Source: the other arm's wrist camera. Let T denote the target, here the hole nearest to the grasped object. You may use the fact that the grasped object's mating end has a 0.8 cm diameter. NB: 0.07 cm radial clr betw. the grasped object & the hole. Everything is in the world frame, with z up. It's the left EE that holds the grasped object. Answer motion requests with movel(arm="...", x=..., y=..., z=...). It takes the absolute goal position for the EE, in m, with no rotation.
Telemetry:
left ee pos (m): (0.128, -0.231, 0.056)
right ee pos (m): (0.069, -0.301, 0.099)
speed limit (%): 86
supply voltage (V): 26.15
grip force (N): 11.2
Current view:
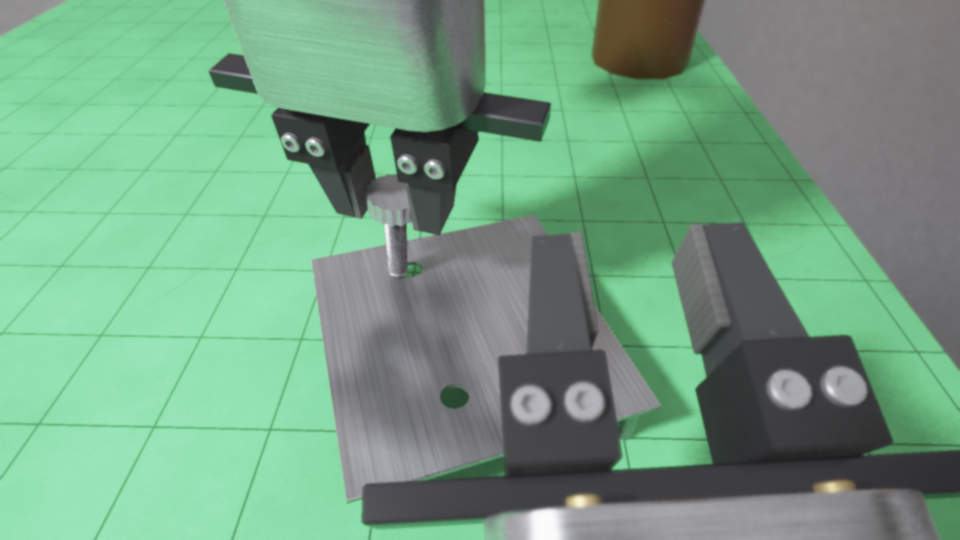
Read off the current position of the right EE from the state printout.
(0.069, -0.301, 0.099)
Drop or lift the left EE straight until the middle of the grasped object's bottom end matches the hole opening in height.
movel(arm="left", x=0.128, y=-0.231, z=0.053)
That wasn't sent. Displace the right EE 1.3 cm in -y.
movel(arm="right", x=0.069, y=-0.314, z=0.099)
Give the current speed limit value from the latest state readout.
86%
